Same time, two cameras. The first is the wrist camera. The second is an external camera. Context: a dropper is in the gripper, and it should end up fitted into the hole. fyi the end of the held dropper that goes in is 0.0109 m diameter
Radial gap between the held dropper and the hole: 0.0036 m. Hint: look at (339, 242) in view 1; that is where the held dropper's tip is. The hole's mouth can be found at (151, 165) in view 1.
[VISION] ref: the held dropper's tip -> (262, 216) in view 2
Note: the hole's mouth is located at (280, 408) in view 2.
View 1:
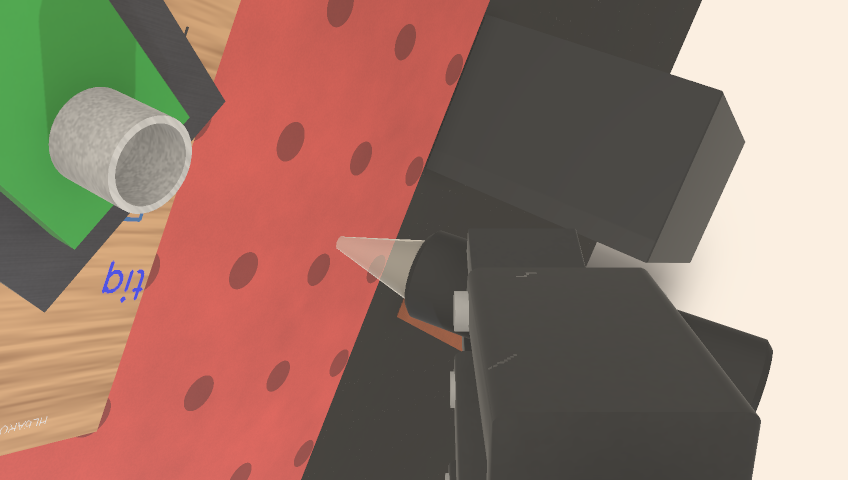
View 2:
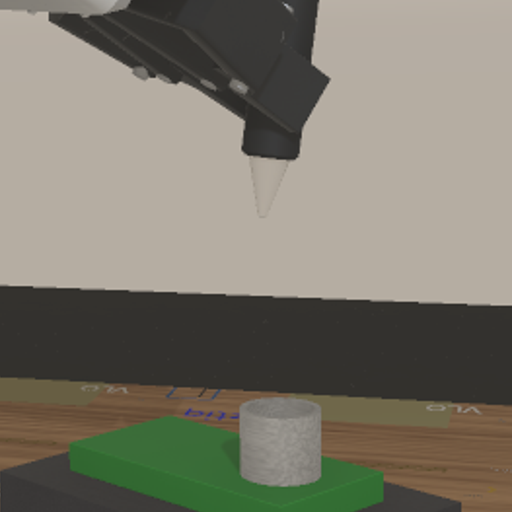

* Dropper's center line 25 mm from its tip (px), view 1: (473, 290)
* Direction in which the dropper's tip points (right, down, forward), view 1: [-0.90, -0.31, 0.32]
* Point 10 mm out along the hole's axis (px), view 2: (280, 371)
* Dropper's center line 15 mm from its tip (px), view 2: (269, 160)
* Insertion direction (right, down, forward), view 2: [0.03, 0.99, 0.15]
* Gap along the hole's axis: 50.5 mm
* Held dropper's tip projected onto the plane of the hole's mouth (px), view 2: (262, 402)
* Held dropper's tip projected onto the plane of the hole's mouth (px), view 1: (138, 141)
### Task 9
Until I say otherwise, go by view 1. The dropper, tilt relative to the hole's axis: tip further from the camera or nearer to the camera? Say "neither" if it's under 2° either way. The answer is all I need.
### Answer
Nearer
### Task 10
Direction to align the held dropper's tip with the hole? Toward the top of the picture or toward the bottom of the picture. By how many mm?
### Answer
3.1 mm down
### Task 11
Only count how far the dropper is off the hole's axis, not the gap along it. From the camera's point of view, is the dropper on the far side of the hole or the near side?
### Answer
The near side
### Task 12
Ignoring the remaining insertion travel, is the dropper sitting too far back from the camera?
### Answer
No.
